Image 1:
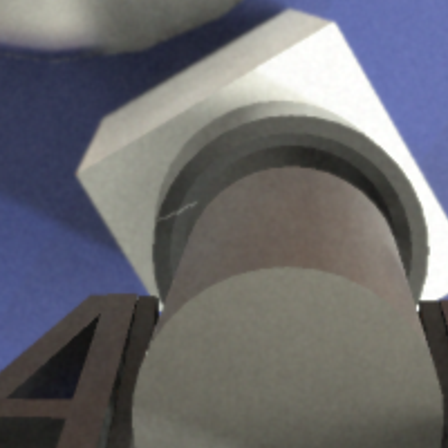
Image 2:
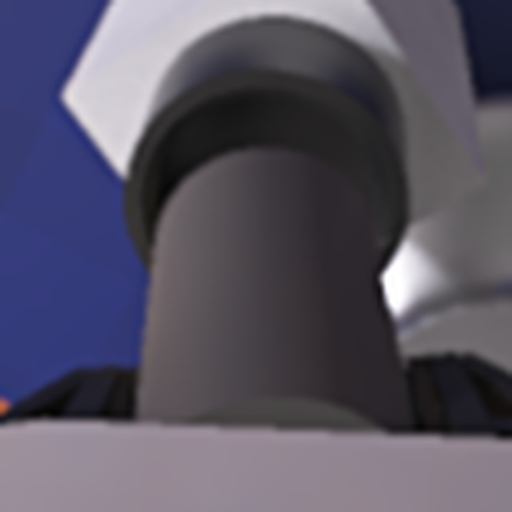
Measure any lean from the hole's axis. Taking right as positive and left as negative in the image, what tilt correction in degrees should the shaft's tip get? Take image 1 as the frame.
-4.5°
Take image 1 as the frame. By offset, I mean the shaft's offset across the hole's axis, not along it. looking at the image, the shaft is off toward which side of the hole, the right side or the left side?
the left side
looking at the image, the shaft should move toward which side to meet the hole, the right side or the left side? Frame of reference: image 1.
the right side
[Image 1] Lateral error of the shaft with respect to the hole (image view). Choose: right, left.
Left
